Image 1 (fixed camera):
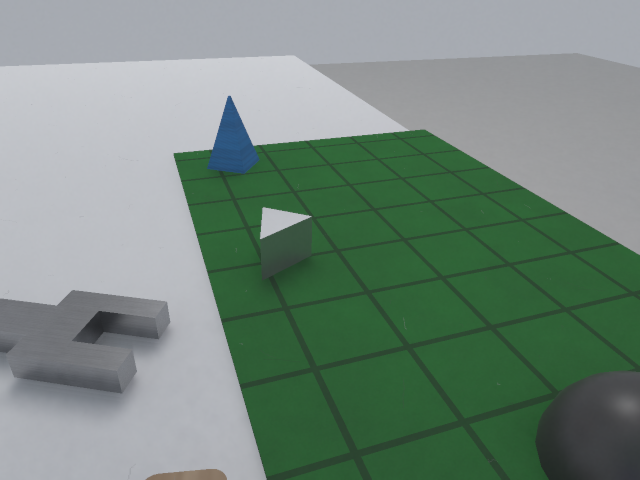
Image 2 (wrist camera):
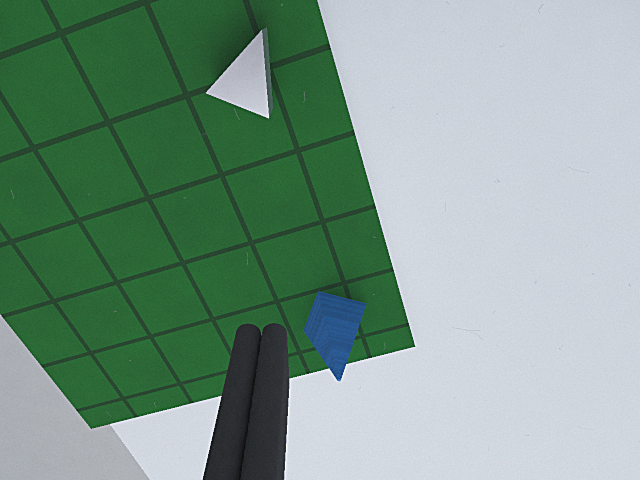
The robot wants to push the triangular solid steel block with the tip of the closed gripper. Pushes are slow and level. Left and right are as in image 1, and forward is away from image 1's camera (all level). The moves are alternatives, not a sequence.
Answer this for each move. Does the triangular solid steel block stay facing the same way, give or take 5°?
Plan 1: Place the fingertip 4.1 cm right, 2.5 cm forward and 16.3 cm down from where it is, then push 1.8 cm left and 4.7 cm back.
Yes
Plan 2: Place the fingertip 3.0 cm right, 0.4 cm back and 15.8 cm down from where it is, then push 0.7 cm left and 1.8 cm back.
Yes
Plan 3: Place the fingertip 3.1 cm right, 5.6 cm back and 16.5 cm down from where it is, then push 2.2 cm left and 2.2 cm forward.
No
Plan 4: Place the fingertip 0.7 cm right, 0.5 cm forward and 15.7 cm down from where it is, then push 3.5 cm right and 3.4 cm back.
No
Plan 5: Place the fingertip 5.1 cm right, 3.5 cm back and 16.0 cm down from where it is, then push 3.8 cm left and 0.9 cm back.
No
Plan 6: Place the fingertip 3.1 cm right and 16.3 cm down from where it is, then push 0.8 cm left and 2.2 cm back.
Yes
